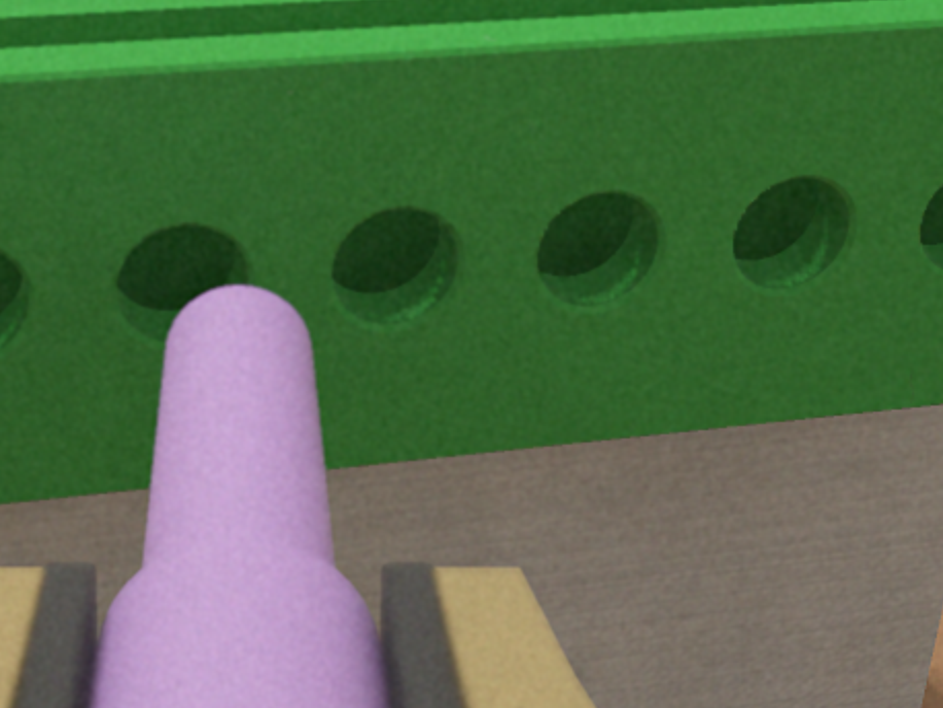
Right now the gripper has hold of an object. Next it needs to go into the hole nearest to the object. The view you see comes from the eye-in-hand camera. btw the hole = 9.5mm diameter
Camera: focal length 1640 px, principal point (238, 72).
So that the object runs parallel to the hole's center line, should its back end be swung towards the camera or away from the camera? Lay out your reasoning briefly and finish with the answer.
If it were straight, the object would be seen about 34° from end-on
It's seen about 23° from end-on
Its back end leans 34 - 23 = 11° towards the camera, so its tip points away from the camera
So: away
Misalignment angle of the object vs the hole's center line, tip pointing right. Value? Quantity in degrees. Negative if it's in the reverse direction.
8
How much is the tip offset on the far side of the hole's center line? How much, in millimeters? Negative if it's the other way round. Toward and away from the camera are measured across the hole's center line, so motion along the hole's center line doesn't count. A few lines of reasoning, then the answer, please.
Tip at (238, 349), hole at (183, 288)
Gap along the axis ≈ 11.0 mm
Pushed straight in, it lands at (208, 266)
Its miss has a component of 12.0 px towards the camera
Scale that way ≈ 12.31 px/mm
Offset = 12.0 / 12.31 = 1.0 mm
So: -1.0
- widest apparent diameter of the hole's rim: 135 px
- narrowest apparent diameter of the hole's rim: 115 px
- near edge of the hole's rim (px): (164, 232)
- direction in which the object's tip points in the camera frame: [0.00, -0.23, 0.97]
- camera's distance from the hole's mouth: 11.6 cm
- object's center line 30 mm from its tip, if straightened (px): (359, 682)
